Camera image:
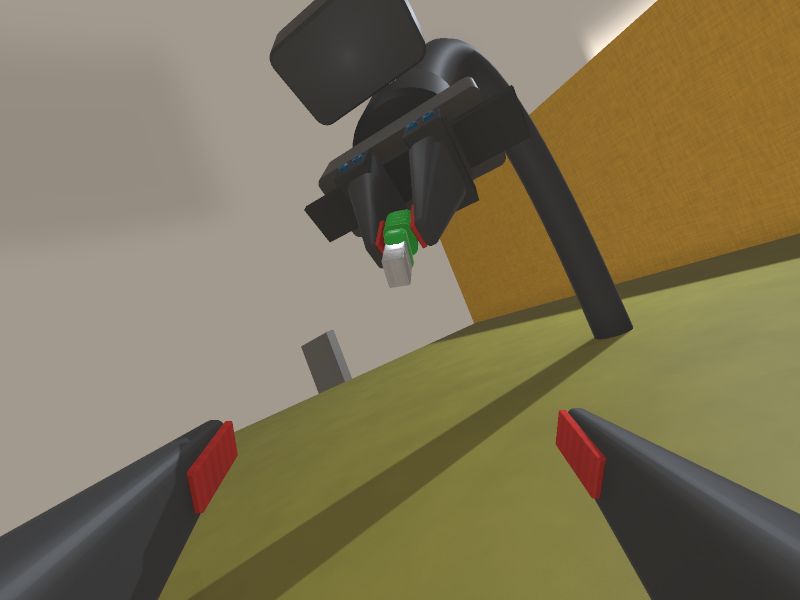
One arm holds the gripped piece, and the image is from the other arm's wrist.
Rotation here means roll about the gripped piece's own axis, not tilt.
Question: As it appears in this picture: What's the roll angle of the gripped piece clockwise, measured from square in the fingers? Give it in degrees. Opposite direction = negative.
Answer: 17
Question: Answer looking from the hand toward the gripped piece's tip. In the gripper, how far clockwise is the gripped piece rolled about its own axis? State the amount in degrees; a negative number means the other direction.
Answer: -17
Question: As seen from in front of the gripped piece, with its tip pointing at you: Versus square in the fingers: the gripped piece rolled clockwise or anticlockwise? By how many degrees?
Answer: 17° clockwise
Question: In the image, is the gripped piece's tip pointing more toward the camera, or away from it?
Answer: Toward
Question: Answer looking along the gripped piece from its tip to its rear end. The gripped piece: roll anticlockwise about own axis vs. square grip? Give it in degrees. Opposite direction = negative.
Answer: -17
